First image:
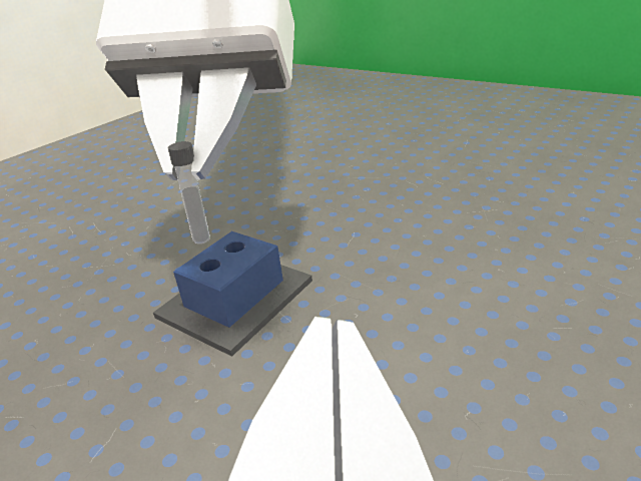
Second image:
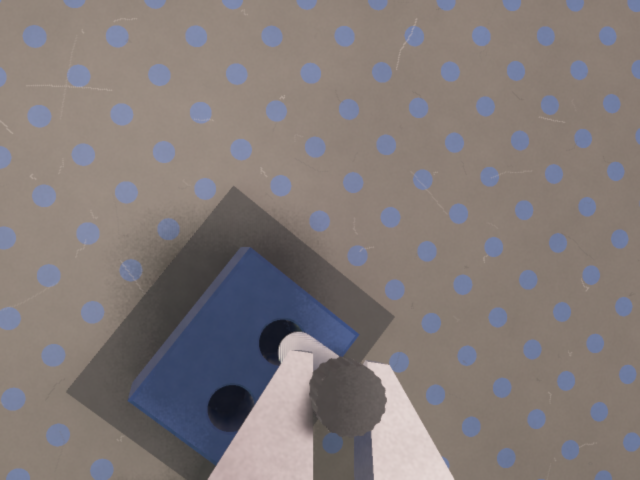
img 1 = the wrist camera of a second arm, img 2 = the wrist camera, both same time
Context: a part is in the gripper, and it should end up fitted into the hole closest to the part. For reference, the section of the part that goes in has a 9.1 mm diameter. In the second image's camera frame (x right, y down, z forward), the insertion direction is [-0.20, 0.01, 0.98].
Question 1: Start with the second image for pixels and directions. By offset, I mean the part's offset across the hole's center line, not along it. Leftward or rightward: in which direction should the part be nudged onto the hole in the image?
Leftward
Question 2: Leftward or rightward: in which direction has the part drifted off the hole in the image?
Rightward
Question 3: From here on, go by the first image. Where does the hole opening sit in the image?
[209, 264]
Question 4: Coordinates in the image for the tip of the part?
[201, 239]
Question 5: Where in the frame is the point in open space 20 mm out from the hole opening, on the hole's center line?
[202, 233]
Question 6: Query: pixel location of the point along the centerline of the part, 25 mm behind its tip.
[191, 197]
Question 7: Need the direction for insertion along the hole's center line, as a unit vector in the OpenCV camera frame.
[0.08, 0.84, 0.53]
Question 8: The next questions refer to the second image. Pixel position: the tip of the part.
[297, 351]
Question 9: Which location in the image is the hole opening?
[282, 343]
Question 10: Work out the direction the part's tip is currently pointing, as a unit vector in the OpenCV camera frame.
[-0.19, 0.00, 0.98]
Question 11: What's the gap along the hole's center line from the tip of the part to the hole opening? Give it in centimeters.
1.63 cm
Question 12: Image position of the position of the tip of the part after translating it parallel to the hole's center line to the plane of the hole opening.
[286, 342]
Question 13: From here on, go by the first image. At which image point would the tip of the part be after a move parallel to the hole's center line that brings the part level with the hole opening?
[208, 264]
